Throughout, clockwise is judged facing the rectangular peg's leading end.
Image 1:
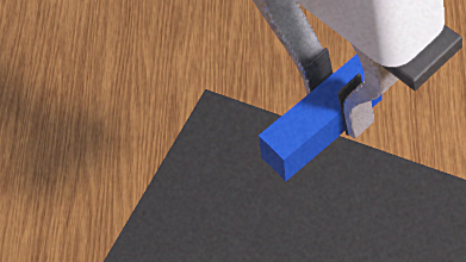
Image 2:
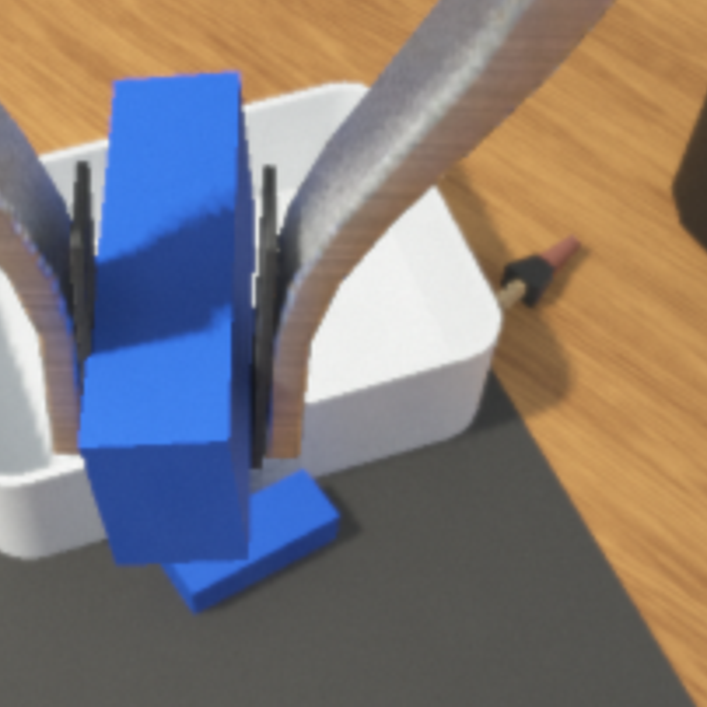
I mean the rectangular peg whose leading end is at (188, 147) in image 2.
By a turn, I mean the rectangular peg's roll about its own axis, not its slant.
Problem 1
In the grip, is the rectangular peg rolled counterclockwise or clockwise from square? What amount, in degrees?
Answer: 8 degrees clockwise
